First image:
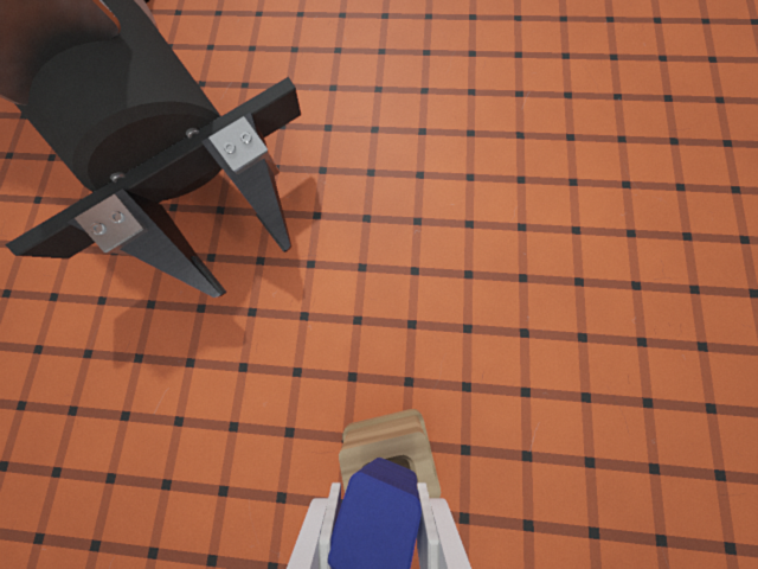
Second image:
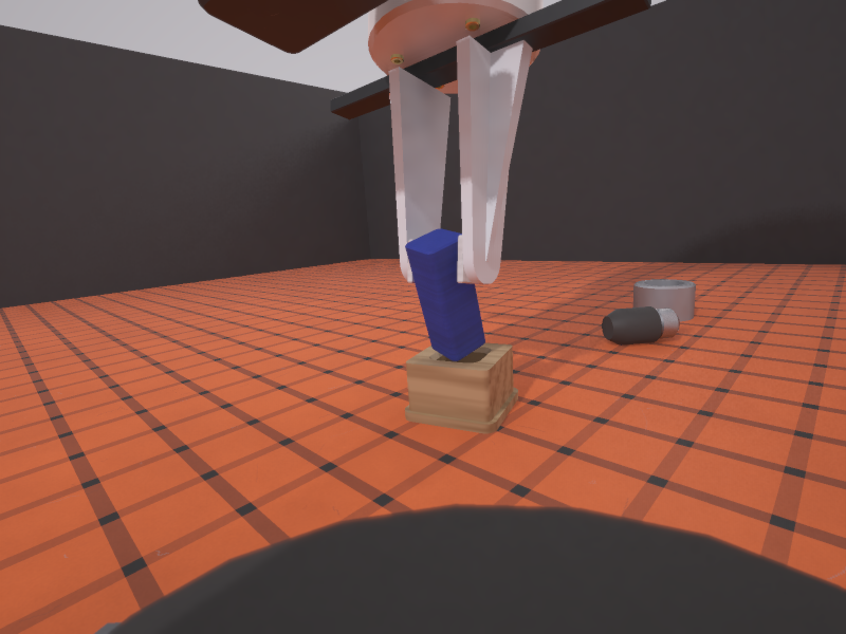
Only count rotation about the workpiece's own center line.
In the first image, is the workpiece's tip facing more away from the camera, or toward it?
Away
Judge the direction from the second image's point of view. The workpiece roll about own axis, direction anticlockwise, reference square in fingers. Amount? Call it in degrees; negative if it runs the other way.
-19
